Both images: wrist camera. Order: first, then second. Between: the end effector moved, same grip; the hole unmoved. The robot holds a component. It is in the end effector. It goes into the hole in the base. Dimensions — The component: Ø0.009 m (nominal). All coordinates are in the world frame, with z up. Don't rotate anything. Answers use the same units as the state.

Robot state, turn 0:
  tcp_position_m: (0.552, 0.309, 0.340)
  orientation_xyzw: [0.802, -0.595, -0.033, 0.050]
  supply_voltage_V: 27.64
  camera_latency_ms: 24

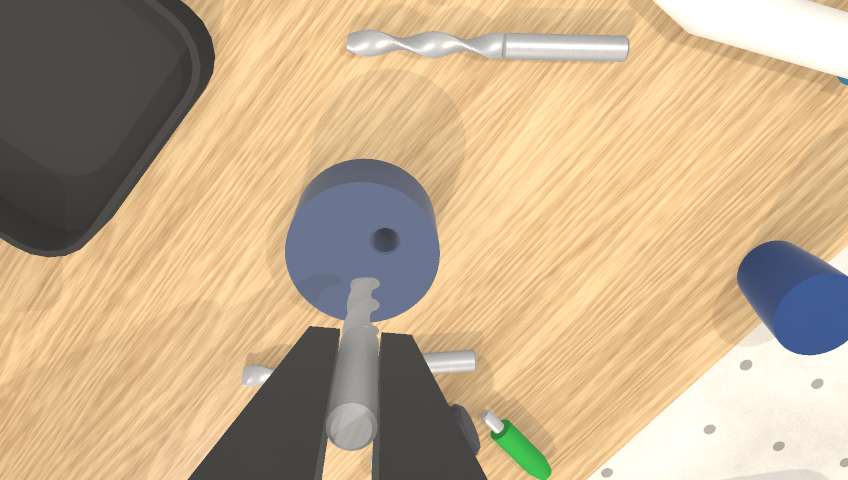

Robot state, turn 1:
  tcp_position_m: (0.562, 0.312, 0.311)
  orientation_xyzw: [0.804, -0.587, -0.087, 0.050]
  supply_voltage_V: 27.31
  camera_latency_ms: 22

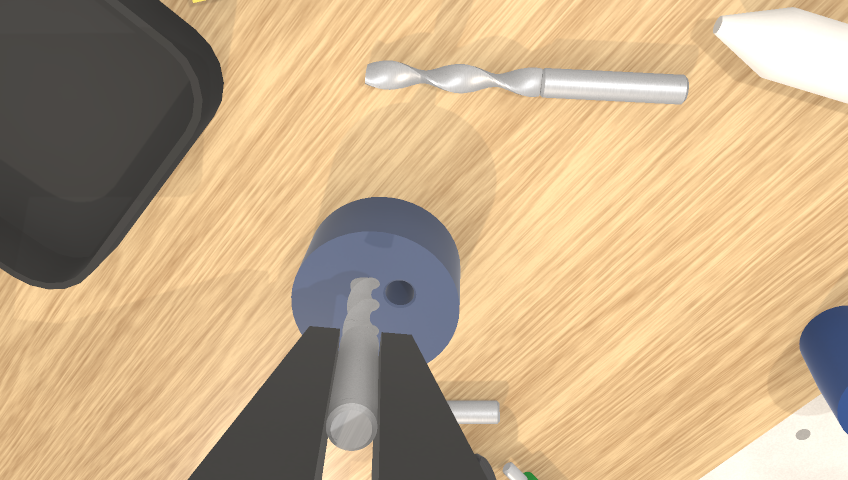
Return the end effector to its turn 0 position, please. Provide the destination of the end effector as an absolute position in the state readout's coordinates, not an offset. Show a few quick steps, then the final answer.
Now at (0.562, 0.312, 0.311)
Move by (-0.010, -0.003, 0.029)
x: 0.562 - 0.010 = 0.552
y: 0.312 - 0.003 = 0.309
z: 0.311 + 0.029 = 0.340
Final answer: (0.552, 0.309, 0.340)
